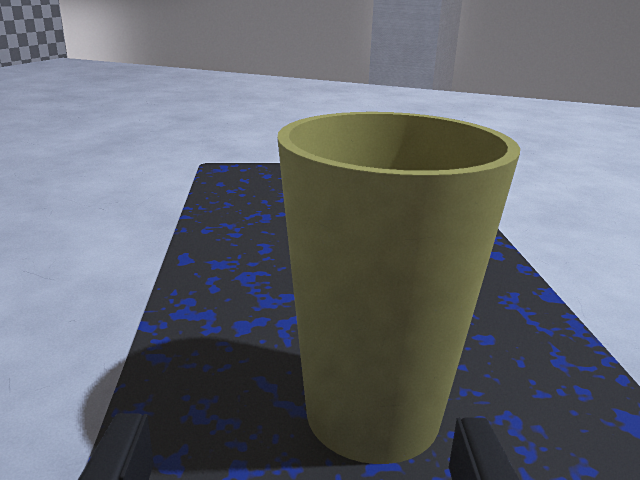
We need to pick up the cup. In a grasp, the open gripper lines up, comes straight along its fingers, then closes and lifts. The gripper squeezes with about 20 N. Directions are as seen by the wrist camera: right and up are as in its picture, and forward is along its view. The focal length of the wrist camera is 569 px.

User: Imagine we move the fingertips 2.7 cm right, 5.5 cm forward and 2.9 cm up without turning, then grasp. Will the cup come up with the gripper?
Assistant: Yes.
